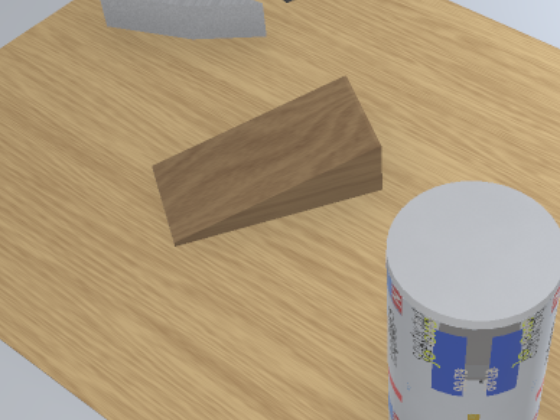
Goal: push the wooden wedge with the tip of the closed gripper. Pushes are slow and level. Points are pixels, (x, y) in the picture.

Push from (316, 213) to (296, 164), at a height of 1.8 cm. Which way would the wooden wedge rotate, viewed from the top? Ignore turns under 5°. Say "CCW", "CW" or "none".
none
